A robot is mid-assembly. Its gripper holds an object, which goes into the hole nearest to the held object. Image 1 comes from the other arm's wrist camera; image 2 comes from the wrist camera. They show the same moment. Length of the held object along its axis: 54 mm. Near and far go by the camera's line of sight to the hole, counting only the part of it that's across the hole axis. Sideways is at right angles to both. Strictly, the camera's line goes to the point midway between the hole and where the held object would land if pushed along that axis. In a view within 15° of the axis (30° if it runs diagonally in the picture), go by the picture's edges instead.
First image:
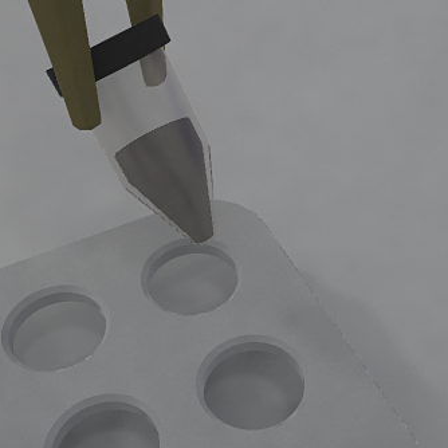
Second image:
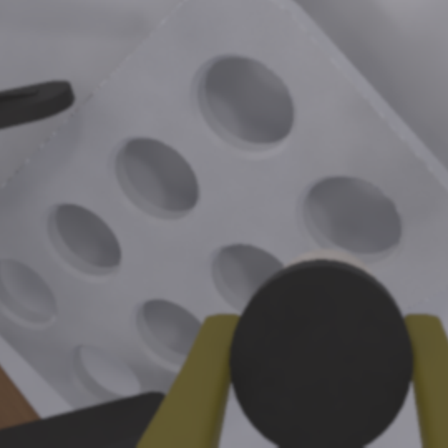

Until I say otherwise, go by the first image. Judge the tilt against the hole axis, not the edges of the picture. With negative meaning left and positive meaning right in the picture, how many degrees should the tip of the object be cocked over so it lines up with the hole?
-19°
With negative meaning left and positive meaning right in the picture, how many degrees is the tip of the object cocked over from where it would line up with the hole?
19°
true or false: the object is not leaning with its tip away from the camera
true
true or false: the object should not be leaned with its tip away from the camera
false
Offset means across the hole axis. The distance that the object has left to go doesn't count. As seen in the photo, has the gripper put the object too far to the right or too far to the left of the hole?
It has put it too far to the right.
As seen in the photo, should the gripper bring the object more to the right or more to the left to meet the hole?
It should bring it more to the left.
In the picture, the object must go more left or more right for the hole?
More left
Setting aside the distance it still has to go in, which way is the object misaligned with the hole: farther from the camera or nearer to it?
Nearer
